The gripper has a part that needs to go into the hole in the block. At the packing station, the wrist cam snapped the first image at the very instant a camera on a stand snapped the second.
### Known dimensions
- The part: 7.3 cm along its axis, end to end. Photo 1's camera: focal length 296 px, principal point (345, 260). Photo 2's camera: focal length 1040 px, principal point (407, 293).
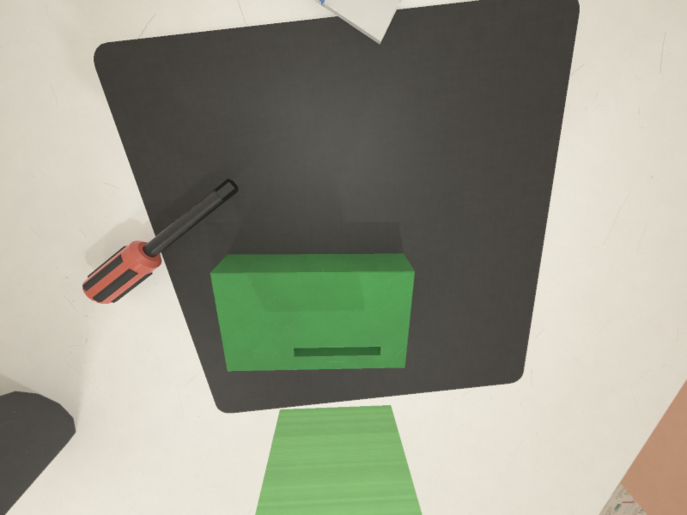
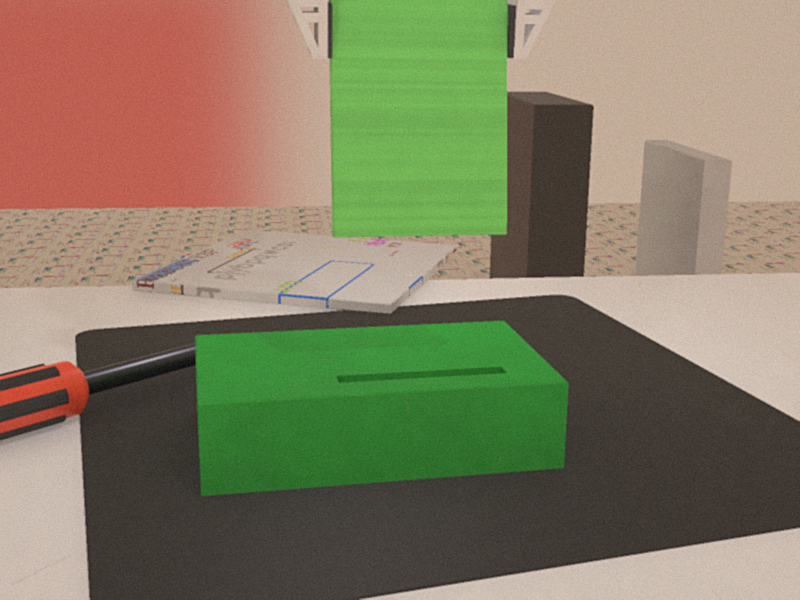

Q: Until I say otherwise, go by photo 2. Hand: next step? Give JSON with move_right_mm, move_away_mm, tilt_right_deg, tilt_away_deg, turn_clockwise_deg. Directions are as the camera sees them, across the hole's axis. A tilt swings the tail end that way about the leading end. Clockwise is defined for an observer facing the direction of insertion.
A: {"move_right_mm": 1.4, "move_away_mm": 0.0, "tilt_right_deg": 1, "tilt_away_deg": -9, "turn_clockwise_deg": 0}
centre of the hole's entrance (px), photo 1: (337, 351)
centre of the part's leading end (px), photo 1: (335, 412)
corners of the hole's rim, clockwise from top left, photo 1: (293, 348), (380, 346), (380, 355), (294, 356)
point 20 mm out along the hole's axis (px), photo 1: (337, 374)
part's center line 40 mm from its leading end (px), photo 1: (337, 490)
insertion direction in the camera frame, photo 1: [-0.04, -0.37, 0.93]
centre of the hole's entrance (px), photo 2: (422, 374)
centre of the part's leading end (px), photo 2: (420, 235)
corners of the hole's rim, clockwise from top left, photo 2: (335, 375), (501, 366), (507, 373), (338, 382)
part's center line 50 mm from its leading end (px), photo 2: (419, 74)
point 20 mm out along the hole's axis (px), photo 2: (423, 315)
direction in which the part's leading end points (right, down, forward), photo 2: [0.01, 0.99, 0.11]
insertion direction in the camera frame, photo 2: [-0.01, 0.97, 0.26]
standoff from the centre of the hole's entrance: 46.5 mm
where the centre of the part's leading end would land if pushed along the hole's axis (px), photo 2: (417, 374)
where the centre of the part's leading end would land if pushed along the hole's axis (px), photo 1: (335, 351)

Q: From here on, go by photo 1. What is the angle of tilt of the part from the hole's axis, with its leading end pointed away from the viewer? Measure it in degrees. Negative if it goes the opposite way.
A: 9

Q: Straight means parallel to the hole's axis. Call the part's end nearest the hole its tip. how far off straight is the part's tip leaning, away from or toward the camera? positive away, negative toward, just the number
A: +9°
